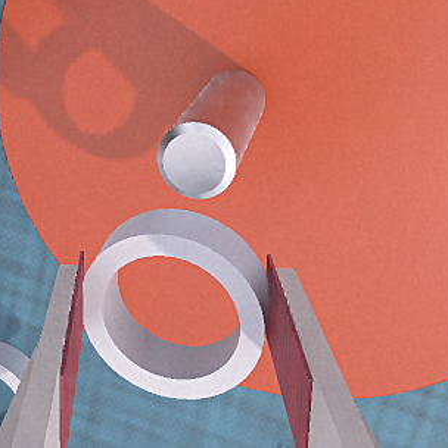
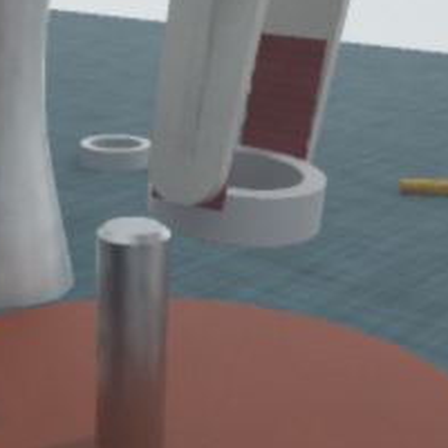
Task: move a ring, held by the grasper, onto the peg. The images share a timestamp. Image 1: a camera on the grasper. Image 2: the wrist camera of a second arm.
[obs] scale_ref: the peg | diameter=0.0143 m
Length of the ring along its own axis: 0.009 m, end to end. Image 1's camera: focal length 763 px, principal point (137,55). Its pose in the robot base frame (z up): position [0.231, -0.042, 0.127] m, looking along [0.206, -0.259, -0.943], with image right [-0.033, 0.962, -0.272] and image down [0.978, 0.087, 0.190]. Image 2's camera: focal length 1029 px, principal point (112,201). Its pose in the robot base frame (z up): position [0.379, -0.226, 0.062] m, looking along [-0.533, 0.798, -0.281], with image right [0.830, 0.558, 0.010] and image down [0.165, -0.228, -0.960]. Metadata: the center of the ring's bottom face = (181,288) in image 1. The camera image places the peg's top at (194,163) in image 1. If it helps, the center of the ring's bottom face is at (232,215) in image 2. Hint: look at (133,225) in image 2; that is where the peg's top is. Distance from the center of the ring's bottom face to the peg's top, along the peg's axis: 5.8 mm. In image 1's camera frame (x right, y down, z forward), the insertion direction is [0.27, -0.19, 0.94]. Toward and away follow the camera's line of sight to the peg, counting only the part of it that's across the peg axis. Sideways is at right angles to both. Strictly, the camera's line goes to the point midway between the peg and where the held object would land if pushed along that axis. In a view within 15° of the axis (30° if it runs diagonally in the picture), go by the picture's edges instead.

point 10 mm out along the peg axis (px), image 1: (181,183)
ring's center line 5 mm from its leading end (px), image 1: (174,305)
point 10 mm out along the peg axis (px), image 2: (134,175)
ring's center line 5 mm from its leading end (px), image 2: (235,189)
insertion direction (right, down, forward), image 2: [-0.01, 0.96, 0.28]
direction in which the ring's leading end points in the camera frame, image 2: [-0.09, 0.94, 0.33]
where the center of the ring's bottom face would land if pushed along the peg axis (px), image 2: (230,246)
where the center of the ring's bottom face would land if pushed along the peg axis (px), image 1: (188,273)
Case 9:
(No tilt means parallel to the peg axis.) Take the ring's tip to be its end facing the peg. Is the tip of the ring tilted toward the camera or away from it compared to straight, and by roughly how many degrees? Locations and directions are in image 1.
Toward the camera, 5°
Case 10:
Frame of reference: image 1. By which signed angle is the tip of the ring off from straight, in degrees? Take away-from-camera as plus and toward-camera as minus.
-5°
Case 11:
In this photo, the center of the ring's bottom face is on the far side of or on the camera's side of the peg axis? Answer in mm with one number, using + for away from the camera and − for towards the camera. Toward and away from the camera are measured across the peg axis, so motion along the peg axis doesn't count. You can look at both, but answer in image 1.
+19.5
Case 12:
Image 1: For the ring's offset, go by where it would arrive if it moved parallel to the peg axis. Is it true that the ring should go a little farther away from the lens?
No
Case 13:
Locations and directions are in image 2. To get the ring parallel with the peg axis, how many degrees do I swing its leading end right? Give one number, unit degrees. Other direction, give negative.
+5
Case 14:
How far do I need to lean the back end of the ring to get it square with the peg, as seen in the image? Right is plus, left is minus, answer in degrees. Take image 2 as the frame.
-5°
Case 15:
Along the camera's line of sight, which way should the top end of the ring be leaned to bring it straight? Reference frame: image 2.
Away from the camera
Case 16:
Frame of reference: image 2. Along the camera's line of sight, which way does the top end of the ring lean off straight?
Toward the camera
